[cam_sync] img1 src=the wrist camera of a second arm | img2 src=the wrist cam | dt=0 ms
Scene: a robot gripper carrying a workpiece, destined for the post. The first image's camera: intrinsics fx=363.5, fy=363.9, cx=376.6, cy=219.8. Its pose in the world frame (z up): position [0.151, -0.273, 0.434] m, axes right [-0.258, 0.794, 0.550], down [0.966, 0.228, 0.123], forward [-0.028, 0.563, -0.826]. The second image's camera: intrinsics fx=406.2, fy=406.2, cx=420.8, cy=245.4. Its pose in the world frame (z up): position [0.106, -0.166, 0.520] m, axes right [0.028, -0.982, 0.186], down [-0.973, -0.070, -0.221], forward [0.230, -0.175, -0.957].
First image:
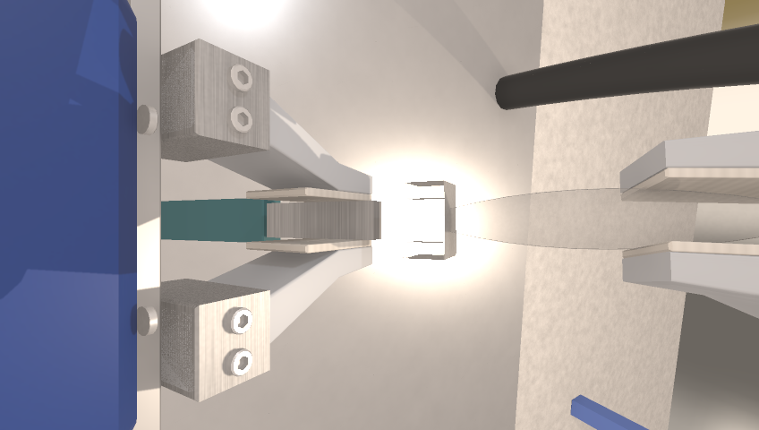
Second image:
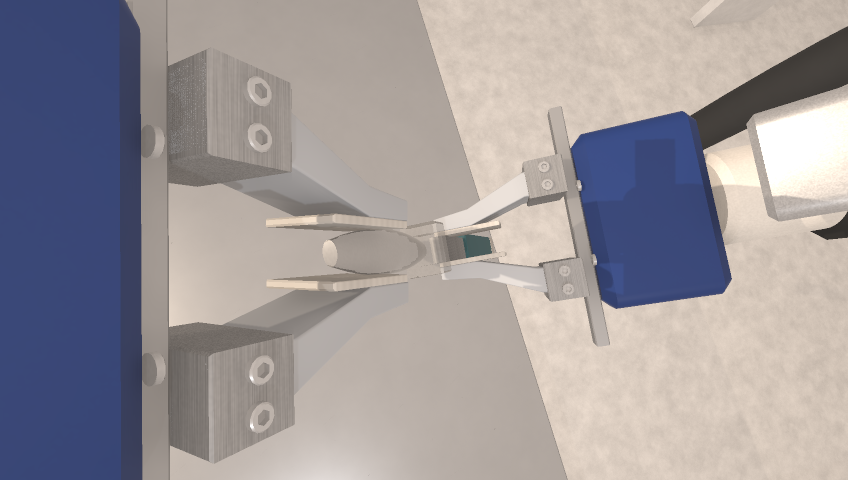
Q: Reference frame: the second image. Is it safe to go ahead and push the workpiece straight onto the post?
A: Yes. It's lined up and straight, so slide it straight on.

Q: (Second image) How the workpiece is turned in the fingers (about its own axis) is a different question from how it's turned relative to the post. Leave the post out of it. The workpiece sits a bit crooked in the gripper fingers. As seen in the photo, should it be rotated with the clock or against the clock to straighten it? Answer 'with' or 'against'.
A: with

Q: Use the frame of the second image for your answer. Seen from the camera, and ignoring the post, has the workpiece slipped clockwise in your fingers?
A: No
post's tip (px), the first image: (377,220)
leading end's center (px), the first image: (410,220)
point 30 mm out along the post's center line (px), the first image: (472,220)
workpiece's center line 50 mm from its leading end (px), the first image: (598,219)
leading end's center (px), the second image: (430,249)
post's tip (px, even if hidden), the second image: (437,249)
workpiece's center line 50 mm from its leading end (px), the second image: (384,251)
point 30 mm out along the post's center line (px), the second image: (416,250)
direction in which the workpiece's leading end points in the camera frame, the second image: [0.32, 0.00, 0.95]
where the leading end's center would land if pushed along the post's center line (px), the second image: (437,249)
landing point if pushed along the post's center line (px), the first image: (378,220)

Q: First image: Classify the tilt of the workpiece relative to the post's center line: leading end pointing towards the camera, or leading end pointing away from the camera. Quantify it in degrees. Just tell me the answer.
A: 0.0 degrees
